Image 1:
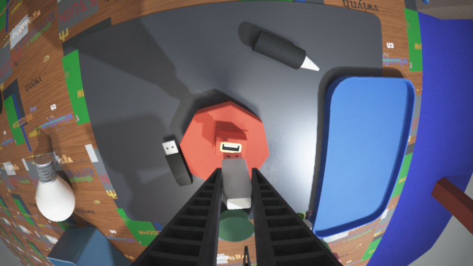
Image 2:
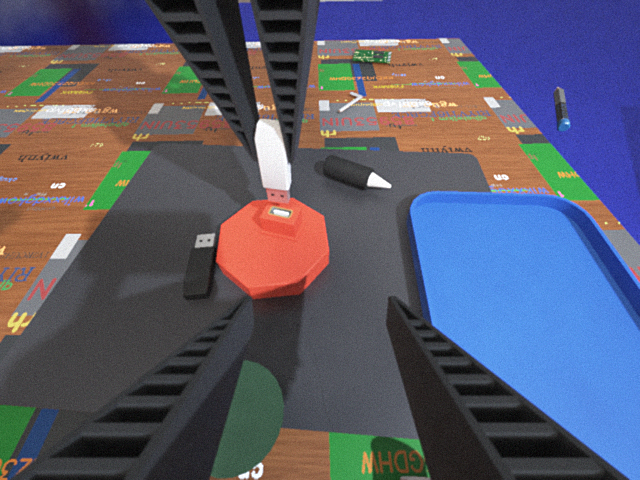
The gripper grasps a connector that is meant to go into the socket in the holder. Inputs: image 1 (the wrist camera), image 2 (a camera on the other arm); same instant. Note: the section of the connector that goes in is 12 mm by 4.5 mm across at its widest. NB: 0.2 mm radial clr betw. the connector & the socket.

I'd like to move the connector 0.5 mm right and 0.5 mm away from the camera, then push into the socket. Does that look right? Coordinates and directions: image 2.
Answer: Not yet. That move goes the wrong way. Swing the connector's tail end 2° left, pivoting on its leading end. Twist it 8° clockwise, as seen from its tail end. Shift the connector 0.5 mm left and 0.5 mm away from the camera. Then slide it straight in.

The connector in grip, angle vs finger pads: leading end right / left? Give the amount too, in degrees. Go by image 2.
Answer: Left, 5°
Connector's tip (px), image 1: (232, 155)
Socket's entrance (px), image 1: (230, 147)
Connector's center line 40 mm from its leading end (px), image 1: (237, 193)
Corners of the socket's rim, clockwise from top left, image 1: (222, 143), (239, 145), (238, 151), (221, 149)
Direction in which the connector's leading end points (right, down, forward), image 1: [-0.09, -0.34, 0.94]
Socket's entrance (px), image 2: (280, 212)
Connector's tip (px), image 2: (279, 199)
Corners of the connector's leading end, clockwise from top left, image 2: (270, 195), (290, 198), (288, 203), (268, 201)
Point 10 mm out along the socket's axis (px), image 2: (278, 200)
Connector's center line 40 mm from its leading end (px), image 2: (271, 138)
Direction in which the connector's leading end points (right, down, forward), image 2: [-0.04, 0.59, 0.81]
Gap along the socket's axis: 11.1 mm
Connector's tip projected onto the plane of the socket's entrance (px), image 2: (281, 212)
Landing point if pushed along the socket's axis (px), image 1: (231, 148)
